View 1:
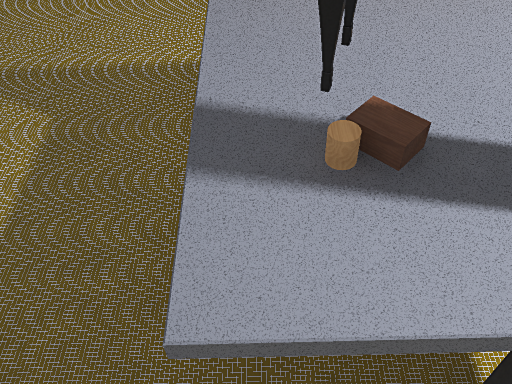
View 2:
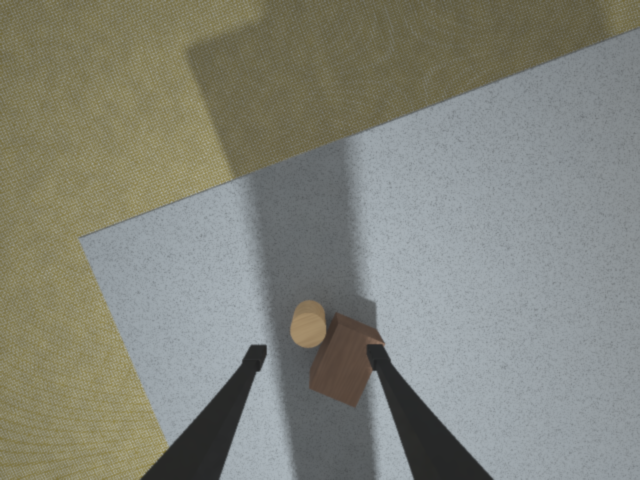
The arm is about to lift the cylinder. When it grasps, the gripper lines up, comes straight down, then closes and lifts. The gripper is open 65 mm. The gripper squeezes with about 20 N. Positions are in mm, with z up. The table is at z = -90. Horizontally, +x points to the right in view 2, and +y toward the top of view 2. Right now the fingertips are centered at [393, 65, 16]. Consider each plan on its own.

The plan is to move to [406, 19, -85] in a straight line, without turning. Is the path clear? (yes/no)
no

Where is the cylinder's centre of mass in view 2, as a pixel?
[308, 322]

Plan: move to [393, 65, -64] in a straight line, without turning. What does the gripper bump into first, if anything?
Nothing

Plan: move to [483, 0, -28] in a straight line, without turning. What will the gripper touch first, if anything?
Nothing
